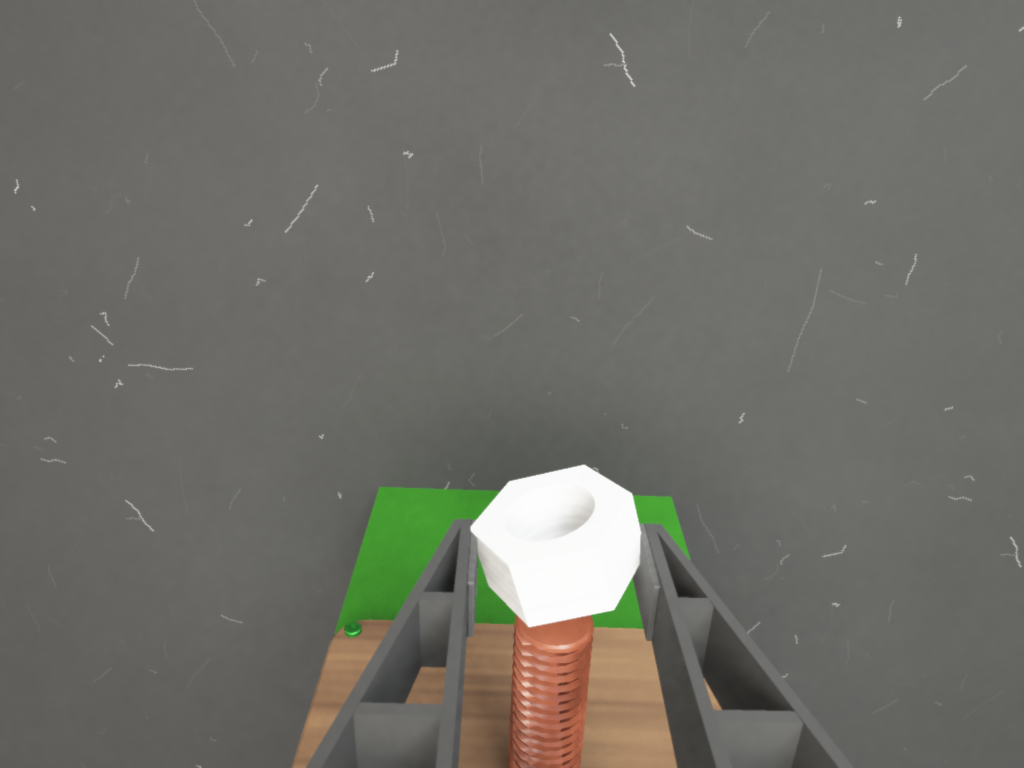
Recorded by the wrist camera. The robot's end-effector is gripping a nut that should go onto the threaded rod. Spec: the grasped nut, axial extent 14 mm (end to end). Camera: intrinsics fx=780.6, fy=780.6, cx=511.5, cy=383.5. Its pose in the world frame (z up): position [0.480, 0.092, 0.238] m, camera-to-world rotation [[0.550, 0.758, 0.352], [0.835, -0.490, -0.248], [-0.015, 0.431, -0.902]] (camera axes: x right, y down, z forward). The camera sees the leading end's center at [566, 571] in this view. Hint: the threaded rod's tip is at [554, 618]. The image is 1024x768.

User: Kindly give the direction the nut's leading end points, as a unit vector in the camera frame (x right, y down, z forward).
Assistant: [0.25, 0.88, 0.41]

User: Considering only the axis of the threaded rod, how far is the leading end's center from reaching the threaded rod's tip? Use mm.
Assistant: 14.4 mm

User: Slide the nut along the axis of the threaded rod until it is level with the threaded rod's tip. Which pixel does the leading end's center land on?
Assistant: [562, 630]

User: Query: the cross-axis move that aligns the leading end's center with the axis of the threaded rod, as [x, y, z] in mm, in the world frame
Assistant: [-0.8, -1.1, -3.2]

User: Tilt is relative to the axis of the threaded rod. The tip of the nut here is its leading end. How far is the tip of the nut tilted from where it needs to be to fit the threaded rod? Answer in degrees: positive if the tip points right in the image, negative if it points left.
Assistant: +16.2°

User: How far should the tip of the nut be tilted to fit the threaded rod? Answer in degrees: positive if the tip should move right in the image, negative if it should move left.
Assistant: -16.2°

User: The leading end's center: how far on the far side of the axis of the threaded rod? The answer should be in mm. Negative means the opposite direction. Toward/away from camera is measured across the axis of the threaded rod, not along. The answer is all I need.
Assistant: -3.1

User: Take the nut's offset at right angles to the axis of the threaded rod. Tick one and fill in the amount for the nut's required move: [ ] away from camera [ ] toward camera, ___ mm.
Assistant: Away from camera, 3.1 mm

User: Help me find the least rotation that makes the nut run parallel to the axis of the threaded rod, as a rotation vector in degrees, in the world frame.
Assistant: [0, 0, -16]

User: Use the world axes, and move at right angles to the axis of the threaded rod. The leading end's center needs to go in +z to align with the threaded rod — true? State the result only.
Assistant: no

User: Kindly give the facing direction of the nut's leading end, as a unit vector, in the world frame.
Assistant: [0.95, -0.32, 0.00]
